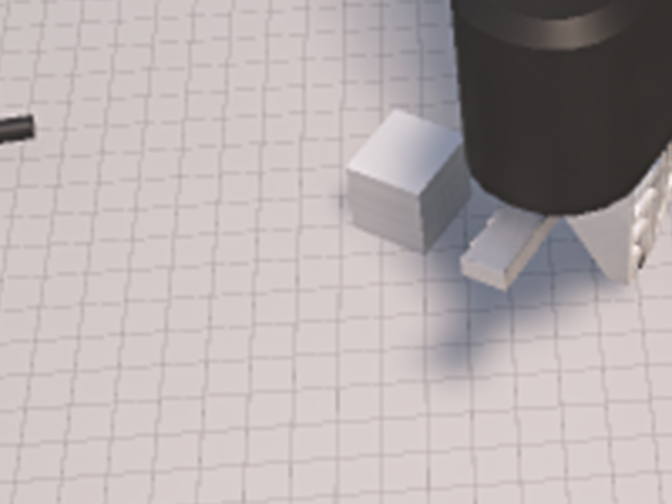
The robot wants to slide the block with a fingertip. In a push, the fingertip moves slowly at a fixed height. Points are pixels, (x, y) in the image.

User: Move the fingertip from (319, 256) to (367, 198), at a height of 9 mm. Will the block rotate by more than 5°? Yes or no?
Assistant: Yes
